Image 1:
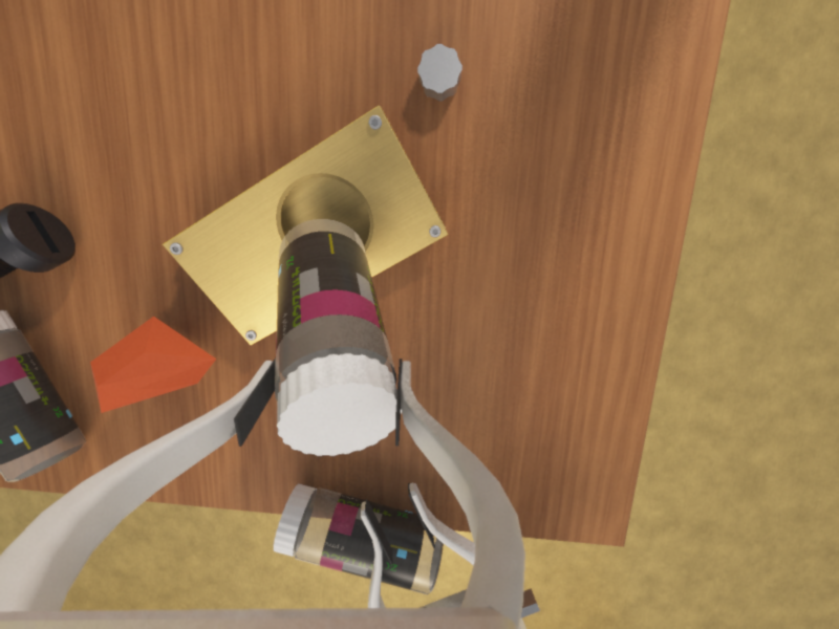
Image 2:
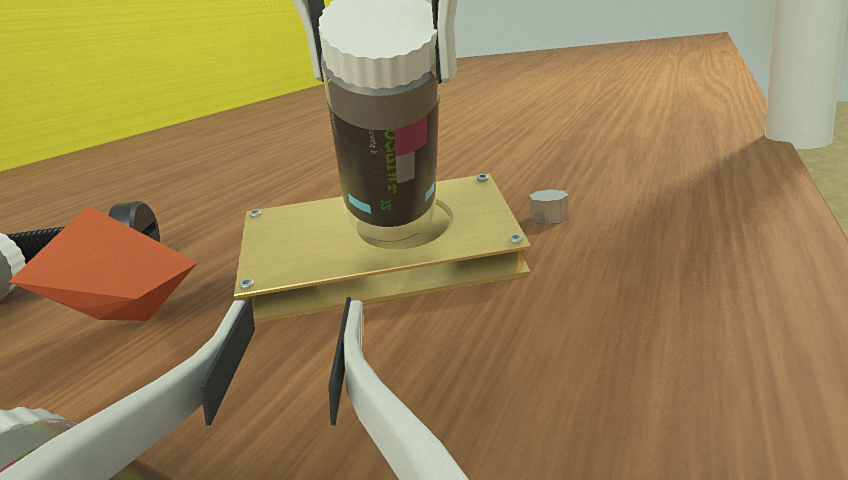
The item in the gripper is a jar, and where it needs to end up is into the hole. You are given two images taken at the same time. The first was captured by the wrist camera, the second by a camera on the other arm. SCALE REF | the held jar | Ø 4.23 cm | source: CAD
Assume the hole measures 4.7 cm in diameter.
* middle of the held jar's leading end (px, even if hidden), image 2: [390, 207]
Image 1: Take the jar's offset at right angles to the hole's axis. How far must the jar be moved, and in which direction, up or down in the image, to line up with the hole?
12.3 mm up
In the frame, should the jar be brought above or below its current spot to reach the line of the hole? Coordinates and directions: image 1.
Above
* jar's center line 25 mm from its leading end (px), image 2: [388, 172]
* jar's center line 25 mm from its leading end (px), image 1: [326, 284]
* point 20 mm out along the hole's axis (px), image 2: [398, 185]
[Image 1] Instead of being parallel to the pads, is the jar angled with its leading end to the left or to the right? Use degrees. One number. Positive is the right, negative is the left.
-13
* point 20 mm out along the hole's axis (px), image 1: [318, 233]
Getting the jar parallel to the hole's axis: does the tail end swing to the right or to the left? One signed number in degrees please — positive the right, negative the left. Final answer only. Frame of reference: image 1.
-11
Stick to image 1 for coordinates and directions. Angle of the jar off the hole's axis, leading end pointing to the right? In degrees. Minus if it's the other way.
-11
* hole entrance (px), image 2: [402, 220]
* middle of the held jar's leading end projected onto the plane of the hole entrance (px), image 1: [327, 246]
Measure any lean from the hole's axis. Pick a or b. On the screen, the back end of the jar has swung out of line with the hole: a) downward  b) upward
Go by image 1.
a
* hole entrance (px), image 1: [325, 224]
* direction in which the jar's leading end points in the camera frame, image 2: [0.00, 0.59, 0.81]
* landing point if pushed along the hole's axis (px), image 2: [393, 233]
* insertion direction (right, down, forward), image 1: [-0.05, -0.43, 0.90]
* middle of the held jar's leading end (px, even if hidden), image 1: [322, 254]
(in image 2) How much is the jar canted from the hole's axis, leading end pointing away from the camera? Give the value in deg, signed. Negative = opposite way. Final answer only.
20
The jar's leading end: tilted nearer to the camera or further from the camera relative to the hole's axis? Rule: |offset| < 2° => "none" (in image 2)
further
